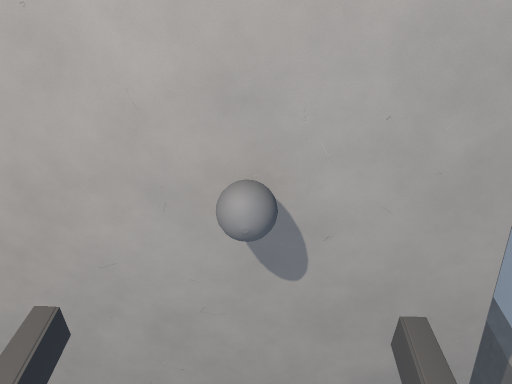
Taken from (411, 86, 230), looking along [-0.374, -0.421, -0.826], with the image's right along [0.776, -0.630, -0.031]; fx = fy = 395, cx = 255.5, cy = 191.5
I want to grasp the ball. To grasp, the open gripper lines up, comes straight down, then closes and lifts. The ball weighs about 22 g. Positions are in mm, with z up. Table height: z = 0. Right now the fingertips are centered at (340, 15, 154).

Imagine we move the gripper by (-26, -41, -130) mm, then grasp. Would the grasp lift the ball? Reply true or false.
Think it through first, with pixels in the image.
Open fingertips: (181, 201) and (336, 204)
Their height above the table: 25 mm
Way in: clear.
The fingers overlap it by 16 mm from their tips.
Width at the pads: 37 mm
Once gripped, the pads press on it about 15° from head-on.
Weight: about 22 g
Center of mass: (246, 210), 10 mm horizontally from the middle of where it's gripped
The pads can hold that.
Answer: true
